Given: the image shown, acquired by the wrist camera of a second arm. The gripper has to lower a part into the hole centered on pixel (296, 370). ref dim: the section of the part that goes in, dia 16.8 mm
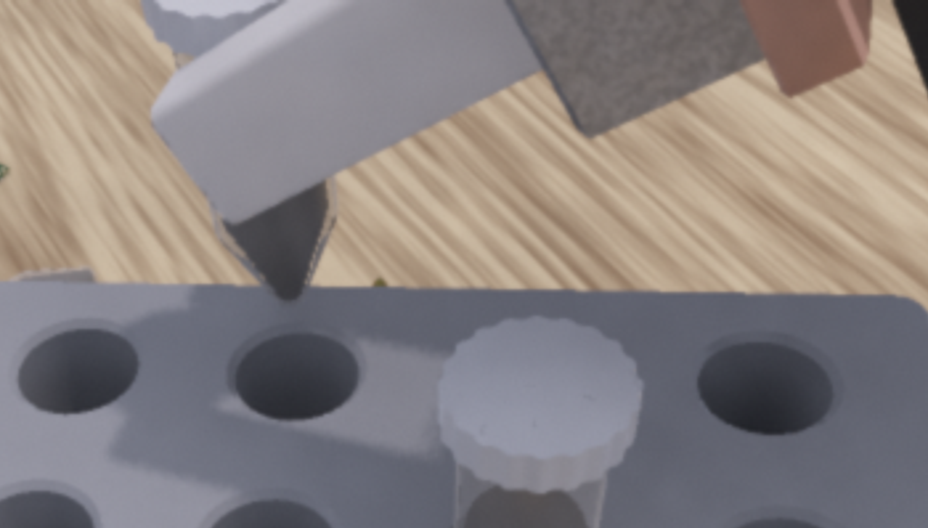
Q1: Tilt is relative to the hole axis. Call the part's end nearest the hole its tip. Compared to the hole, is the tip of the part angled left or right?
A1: Right.

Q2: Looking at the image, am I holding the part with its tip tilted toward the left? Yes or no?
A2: No

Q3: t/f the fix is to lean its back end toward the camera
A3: false

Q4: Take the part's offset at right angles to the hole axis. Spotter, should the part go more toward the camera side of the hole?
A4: Yes

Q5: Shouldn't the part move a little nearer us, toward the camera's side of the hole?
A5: Yes
